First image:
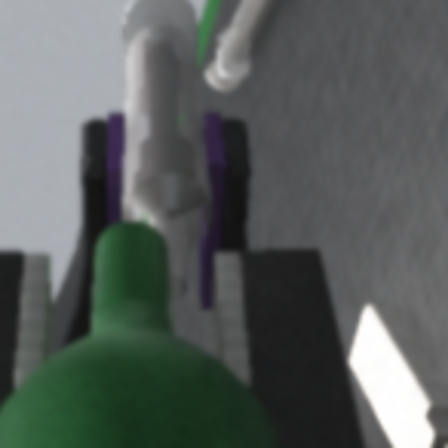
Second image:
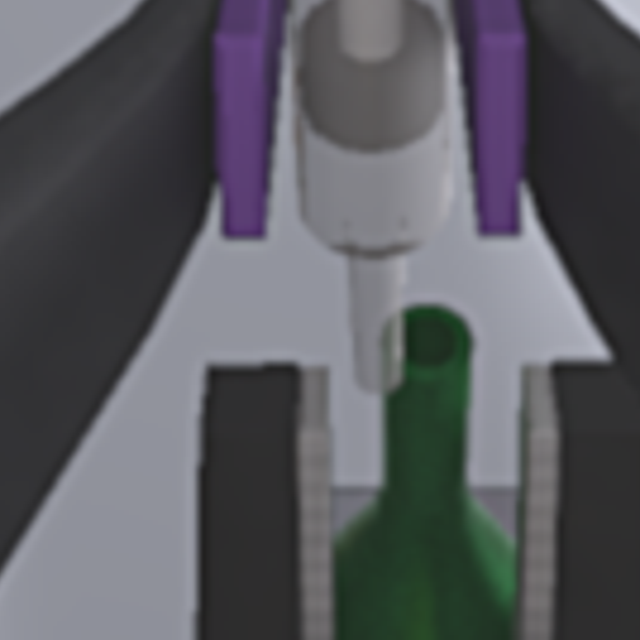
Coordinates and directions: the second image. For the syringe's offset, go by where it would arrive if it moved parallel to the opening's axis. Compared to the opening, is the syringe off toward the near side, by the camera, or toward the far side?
Toward the near side, 6.0 mm.
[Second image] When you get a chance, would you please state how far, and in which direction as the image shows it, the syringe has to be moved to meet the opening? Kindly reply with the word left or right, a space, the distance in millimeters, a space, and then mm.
right 4.1 mm
